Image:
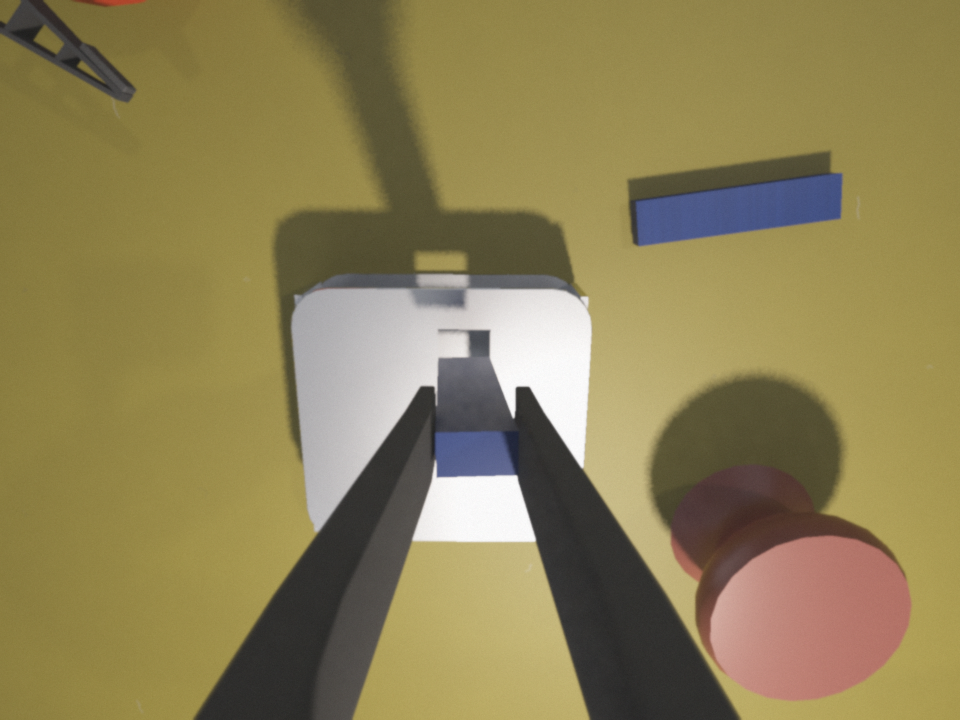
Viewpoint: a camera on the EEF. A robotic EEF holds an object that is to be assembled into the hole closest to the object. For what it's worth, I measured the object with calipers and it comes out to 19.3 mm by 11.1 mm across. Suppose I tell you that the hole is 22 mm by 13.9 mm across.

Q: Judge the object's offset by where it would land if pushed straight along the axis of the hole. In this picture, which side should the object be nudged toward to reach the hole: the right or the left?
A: It should be nudged toward the left.

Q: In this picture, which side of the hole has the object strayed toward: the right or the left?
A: It has strayed toward the right.

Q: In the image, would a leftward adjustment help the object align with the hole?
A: Yes

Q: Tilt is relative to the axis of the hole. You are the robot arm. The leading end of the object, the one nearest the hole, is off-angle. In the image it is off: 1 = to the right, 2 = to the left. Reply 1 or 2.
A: 2

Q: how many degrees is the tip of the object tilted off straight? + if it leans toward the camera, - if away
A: -6°

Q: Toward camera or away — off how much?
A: 2 mm away from the camera.
